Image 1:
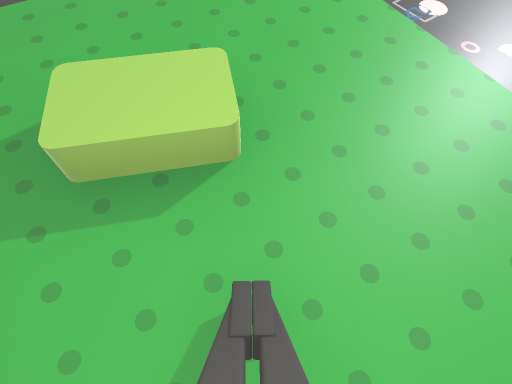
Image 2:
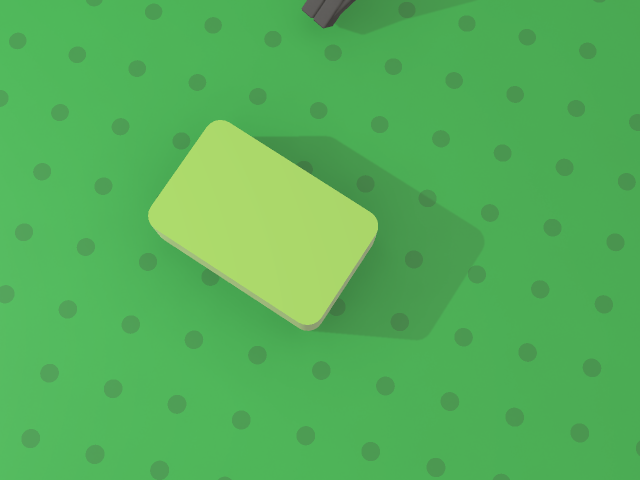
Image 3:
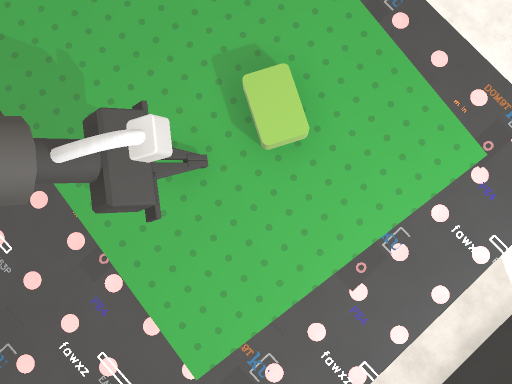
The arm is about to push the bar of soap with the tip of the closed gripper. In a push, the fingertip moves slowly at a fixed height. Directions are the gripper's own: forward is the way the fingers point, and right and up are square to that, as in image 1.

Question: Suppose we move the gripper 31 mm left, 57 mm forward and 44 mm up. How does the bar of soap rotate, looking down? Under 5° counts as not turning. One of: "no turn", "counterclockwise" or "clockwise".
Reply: counterclockwise

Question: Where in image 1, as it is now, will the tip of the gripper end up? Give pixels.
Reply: (181, 135)

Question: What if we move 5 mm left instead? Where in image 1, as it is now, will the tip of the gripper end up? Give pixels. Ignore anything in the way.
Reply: (238, 292)
